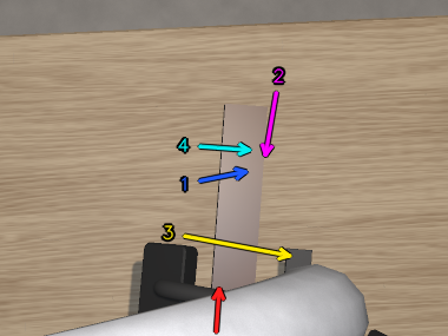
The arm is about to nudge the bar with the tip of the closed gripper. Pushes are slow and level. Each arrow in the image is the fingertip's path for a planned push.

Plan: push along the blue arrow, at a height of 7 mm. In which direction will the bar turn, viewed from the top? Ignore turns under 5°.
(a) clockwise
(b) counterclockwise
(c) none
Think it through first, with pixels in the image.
The push goes from (200, 180) to (245, 171).
In the image, it goes mostly right.
The center of mass is at (238, 209).
The push's line passes above the center of mass.
Pushing right, above the center of mass, turns it clockwise.
Answer: a
